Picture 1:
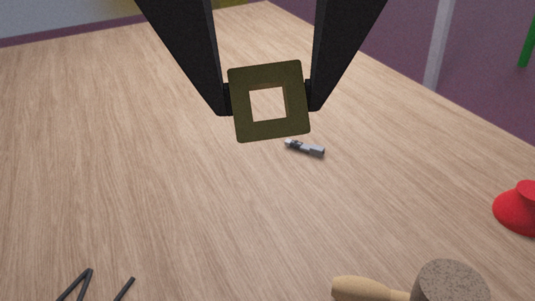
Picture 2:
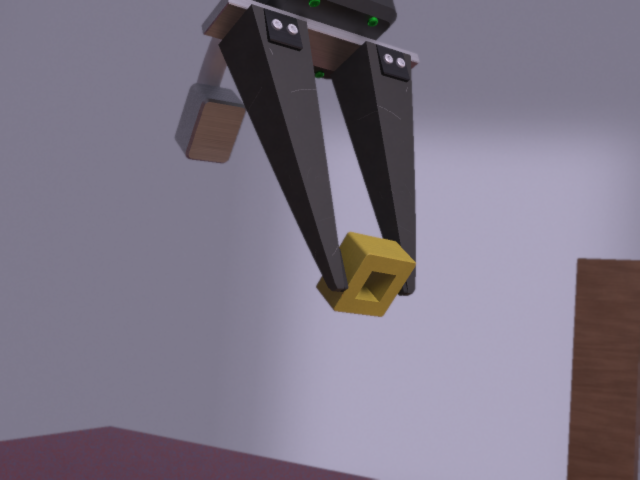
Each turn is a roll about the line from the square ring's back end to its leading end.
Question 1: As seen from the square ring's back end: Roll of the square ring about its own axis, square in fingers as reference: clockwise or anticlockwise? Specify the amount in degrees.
Anticlockwise, 5°
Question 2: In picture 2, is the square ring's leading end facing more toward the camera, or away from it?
Toward
